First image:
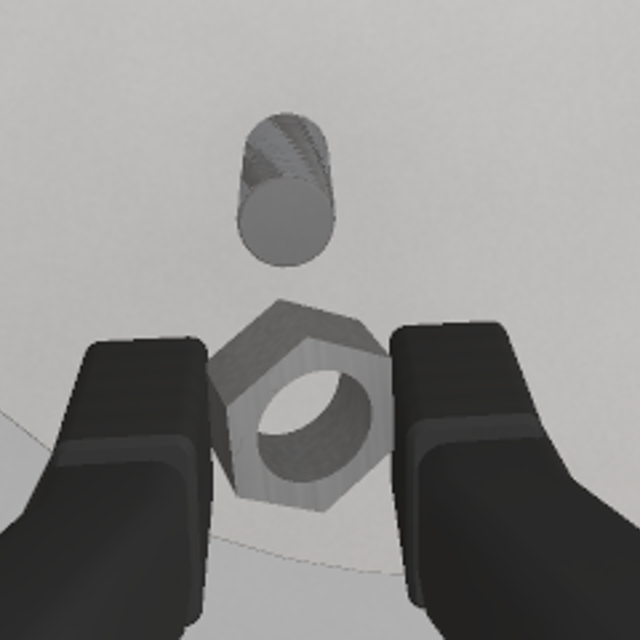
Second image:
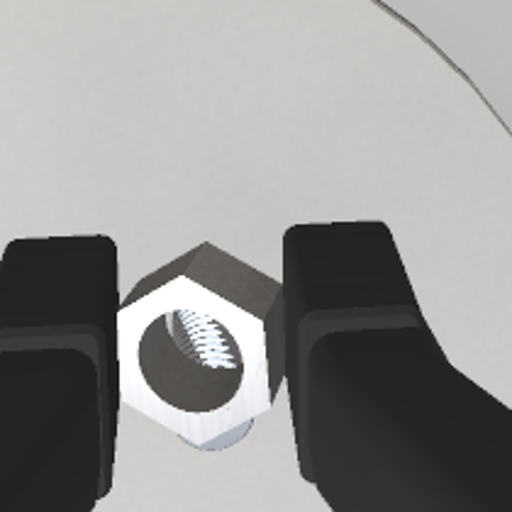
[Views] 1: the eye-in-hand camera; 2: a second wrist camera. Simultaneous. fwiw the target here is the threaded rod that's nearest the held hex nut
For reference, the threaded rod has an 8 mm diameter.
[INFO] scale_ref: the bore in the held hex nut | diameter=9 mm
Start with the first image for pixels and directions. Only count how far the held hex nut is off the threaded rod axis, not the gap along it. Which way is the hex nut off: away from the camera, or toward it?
away
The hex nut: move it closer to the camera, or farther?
Closer
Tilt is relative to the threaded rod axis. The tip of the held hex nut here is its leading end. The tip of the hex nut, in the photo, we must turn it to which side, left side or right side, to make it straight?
right
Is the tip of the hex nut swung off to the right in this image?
No.
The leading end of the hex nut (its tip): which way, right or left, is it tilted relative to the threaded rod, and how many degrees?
Left, 18°
